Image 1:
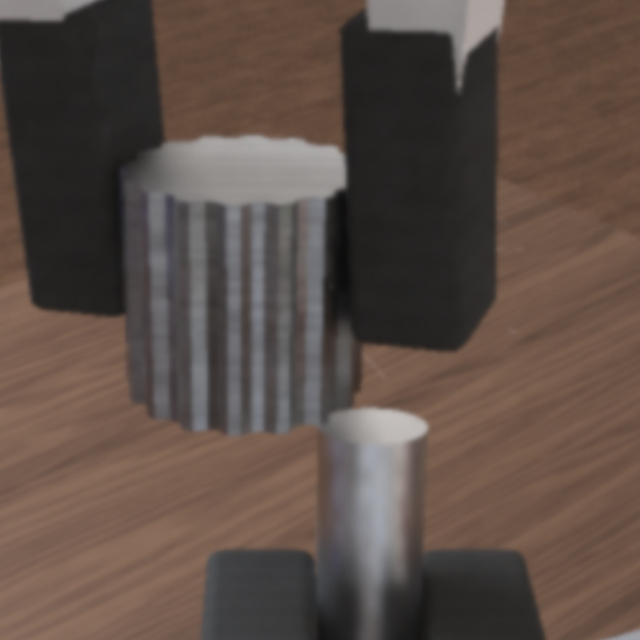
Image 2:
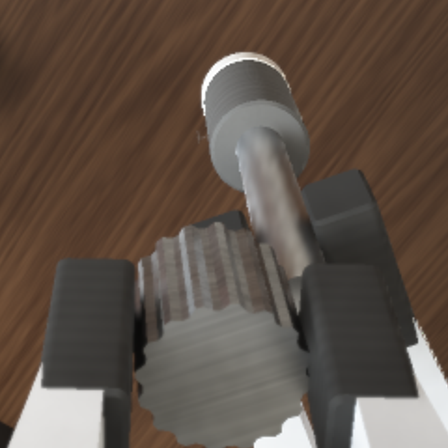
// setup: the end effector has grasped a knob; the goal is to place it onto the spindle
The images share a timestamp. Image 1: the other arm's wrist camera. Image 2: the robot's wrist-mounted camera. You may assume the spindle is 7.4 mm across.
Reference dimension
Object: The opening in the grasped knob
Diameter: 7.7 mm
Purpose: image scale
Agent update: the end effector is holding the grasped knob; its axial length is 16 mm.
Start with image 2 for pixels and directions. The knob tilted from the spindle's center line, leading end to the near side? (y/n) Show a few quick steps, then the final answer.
If it were straight, the knob would be seen about 25° from end-on
It's seen about 32° from end-on
Its tail end leans 32 - 25 = 7° to the far side, so its leading end points to the near side
So: Yes
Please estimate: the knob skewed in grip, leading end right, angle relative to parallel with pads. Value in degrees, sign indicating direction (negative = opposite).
-3
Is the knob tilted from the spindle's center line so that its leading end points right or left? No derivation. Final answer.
Left
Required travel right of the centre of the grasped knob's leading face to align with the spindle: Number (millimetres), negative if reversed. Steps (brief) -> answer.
Leading end at [209, 291], spindle at [304, 307]
Gap along the axis ≈ 1.1 mm
Pushed straight on, it lands at [208, 287]
Its miss has a component of 90.1 px left
Scale that way ≈ 9.46 px/mm
Offset = 90.1 / 9.46 = 9.5 mm
So: 9.5
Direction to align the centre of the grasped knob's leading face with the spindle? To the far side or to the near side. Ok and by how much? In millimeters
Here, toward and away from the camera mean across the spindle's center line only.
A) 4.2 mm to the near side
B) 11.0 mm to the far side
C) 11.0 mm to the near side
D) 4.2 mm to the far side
D
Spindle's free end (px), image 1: [372, 425]
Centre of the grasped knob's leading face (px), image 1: [244, 385]
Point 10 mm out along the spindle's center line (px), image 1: [375, 280]
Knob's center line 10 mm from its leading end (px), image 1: [244, 250]
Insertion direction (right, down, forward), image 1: [0.00, 0.95, 0.31]
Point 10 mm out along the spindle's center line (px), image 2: [316, 352]
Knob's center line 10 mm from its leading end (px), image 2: [218, 345]
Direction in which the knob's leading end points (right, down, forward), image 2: [-0.01, -0.40, 0.91]
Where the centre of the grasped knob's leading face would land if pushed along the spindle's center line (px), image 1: [244, 399]
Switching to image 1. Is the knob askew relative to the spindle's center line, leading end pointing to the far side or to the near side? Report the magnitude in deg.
7° to the far side
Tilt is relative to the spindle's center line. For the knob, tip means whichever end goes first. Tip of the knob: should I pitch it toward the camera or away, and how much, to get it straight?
Toward, 7°
